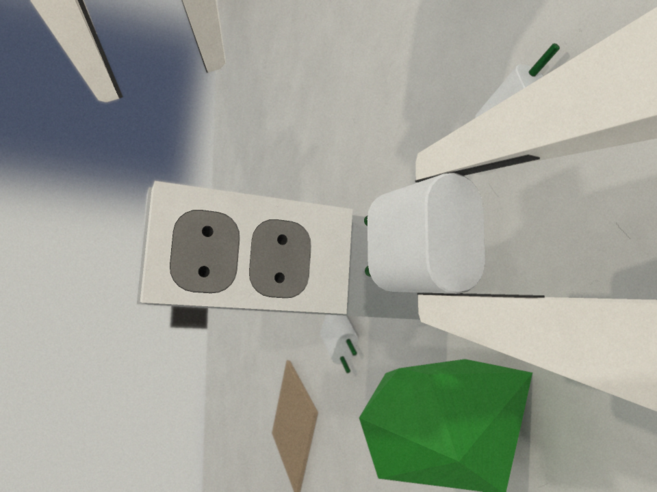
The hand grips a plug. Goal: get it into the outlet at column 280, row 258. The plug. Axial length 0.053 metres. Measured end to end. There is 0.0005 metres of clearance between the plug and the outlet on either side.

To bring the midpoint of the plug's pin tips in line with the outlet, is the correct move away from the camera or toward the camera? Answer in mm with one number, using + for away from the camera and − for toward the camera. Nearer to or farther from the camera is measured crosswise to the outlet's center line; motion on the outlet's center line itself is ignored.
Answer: -13.2

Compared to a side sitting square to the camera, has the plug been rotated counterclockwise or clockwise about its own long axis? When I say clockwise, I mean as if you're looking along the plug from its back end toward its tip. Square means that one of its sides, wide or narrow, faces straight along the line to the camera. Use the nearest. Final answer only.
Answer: clockwise

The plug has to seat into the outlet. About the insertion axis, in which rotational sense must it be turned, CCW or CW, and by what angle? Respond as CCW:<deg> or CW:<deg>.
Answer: CW:5

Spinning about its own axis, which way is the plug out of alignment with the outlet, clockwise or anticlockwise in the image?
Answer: It's out anticlockwise.

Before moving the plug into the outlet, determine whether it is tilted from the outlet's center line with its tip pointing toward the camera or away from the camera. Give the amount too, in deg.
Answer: 0 degrees
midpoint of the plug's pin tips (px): [368, 245]
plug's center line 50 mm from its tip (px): [449, 233]
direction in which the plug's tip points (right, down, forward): [-0.38, 0.07, 0.92]
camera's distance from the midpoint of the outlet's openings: 24.8 cm
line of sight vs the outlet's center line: 18 degrees
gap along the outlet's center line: 68.6 mm
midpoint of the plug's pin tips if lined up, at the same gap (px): [336, 247]
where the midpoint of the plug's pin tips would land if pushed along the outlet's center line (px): [306, 257]
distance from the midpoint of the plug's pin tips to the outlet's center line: 13.3 mm
